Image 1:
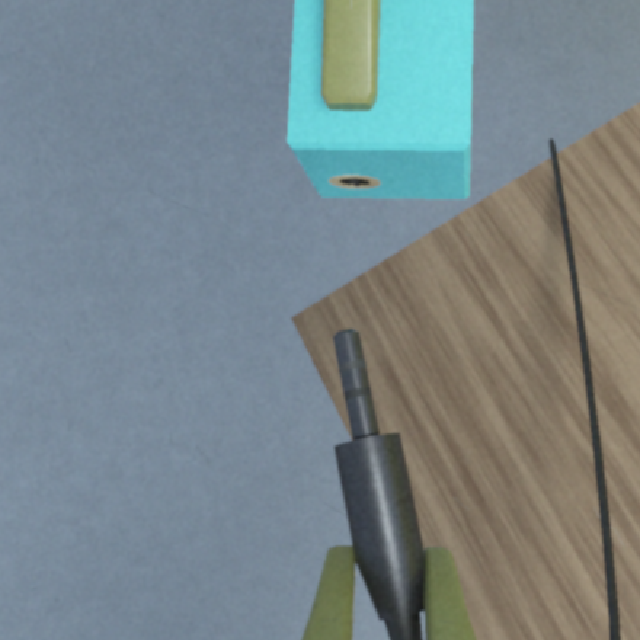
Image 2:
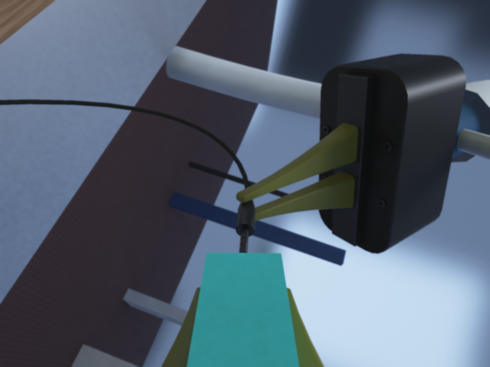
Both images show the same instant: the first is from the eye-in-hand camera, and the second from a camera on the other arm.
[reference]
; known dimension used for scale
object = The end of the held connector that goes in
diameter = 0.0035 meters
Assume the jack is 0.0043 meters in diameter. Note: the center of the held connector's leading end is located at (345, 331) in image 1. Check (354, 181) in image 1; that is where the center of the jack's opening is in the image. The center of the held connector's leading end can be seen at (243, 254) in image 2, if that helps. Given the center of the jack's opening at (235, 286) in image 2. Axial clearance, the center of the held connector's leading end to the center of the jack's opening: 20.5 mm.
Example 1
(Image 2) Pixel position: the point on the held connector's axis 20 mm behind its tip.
(245, 221)
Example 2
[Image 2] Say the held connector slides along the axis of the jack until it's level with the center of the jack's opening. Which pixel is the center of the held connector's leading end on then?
(242, 287)
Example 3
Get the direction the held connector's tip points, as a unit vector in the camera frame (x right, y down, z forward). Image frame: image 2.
[-0.06, 0.61, -0.79]
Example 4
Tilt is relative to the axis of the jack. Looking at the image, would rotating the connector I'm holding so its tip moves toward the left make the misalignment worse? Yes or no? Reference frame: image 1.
Yes
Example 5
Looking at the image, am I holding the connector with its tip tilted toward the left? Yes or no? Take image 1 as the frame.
Yes
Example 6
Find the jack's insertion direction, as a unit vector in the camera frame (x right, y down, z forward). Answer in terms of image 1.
[0.04, -0.98, 0.18]
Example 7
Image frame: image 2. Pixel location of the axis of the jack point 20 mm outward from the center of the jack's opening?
(236, 254)
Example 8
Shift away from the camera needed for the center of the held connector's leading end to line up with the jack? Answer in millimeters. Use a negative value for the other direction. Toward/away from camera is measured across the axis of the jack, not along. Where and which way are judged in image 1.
2.7
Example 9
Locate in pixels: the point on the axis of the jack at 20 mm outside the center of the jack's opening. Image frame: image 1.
(348, 330)
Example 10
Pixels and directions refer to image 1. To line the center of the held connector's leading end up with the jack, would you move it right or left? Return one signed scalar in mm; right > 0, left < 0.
0.4
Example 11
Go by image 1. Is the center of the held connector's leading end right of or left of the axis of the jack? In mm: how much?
0.4 mm left
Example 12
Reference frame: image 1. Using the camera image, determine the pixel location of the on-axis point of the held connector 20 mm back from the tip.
(376, 488)
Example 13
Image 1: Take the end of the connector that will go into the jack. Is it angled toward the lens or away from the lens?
Away from the lens
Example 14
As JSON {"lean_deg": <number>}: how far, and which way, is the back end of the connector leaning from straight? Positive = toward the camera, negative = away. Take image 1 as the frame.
{"lean_deg": 5.0}
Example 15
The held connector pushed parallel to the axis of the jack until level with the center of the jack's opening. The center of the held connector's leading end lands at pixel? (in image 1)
(351, 176)
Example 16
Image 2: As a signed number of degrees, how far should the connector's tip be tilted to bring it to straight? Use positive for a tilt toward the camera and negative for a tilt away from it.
+14.1°
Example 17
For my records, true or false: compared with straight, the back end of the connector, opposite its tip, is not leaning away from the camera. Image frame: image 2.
True
